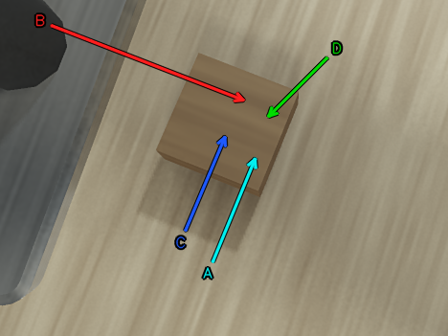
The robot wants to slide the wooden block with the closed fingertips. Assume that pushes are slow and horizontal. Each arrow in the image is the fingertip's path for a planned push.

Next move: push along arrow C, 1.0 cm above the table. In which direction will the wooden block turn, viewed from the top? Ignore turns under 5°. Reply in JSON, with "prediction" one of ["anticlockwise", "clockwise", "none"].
{"prediction": "none"}
